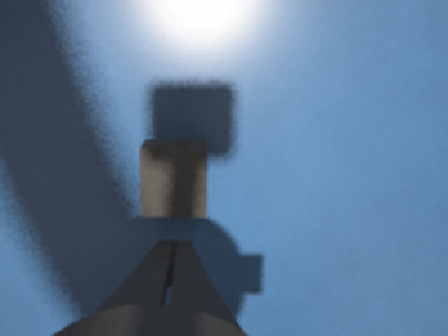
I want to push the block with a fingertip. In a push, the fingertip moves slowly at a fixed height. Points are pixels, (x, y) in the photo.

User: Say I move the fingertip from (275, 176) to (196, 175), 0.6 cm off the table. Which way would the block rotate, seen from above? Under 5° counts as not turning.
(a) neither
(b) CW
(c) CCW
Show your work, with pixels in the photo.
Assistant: In the photo, it goes mostly left.
The center of mass is at (175, 176).
The push's line passes through the center of mass.
Pushing left, through the center of mass, slides it with almost no turn.
Answer: a
